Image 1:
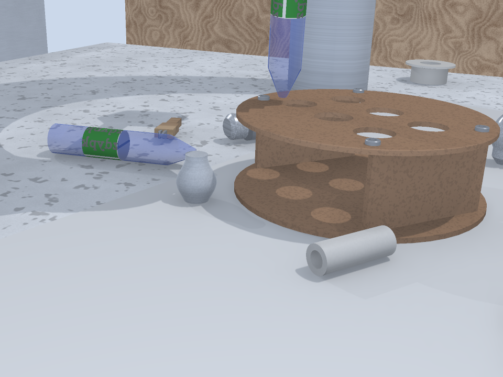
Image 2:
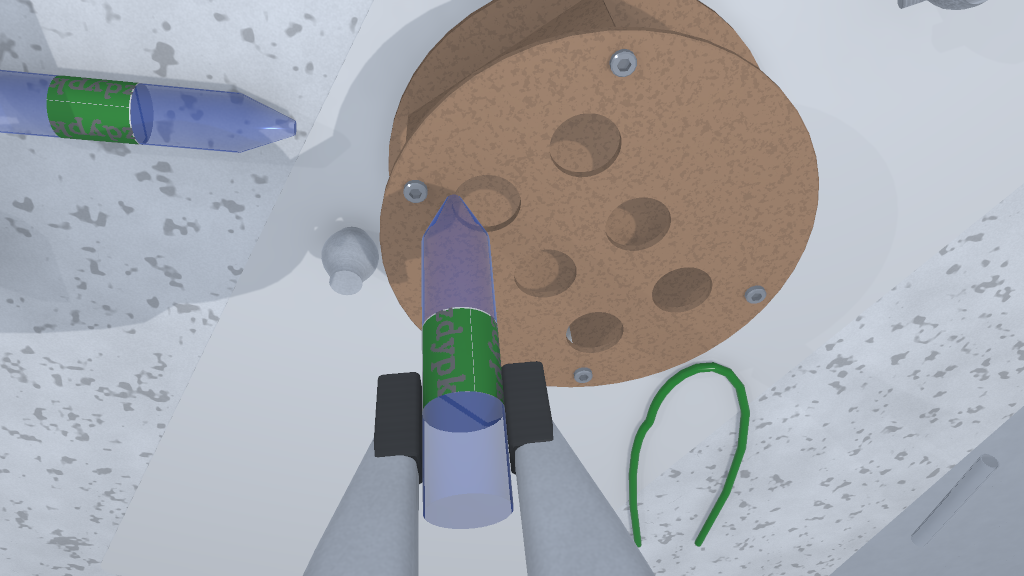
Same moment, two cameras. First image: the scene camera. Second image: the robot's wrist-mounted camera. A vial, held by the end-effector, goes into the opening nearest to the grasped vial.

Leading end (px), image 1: [282, 96]
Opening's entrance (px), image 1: [299, 103]
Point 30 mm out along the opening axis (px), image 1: [302, 45]
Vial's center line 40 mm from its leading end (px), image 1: [287, 21]
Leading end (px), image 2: [453, 200]
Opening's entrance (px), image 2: [486, 204]
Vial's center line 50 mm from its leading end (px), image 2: [461, 353]
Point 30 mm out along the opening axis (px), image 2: [491, 273]
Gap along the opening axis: 3 mm
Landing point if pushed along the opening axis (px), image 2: [453, 195]
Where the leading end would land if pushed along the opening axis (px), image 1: [282, 101]
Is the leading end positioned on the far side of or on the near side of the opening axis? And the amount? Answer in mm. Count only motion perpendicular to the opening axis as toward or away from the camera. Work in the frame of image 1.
Far side, 4 mm
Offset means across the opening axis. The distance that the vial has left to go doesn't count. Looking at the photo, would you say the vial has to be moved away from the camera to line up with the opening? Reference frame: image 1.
No
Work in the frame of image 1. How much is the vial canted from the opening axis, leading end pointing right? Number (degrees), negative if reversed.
-1
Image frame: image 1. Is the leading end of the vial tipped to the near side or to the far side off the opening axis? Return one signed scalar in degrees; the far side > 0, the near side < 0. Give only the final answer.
9
